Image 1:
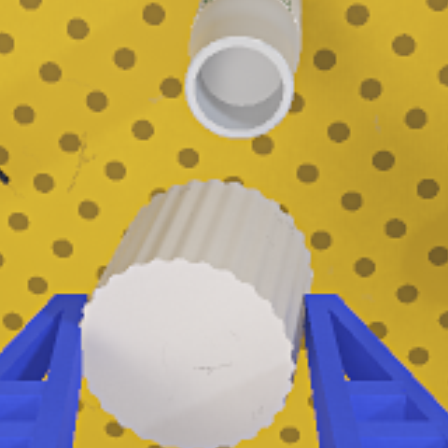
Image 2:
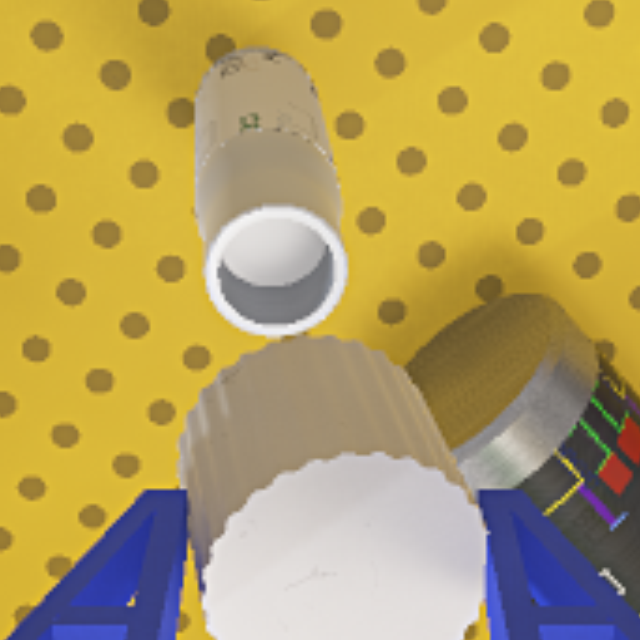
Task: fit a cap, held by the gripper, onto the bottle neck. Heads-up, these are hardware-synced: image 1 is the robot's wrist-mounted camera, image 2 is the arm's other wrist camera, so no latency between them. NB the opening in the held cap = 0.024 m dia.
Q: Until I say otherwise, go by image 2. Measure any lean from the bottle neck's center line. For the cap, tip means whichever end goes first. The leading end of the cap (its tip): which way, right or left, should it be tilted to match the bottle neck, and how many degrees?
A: Right, 6°

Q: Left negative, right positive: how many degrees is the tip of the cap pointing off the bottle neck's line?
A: -6°

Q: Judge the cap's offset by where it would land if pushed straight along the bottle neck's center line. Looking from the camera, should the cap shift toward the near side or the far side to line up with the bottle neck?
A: Far side
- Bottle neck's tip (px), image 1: (238,89)
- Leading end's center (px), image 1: (216,267)
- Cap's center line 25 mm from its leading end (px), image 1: (184,355)
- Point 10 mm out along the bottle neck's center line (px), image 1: (236,106)
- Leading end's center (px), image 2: (305,450)
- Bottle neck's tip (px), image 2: (276,272)
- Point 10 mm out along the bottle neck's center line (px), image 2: (279,300)
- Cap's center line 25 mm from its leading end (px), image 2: (348,578)
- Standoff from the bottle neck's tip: 6.4 cm
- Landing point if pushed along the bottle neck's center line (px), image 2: (277,235)
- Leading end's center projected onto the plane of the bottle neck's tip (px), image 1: (237,117)
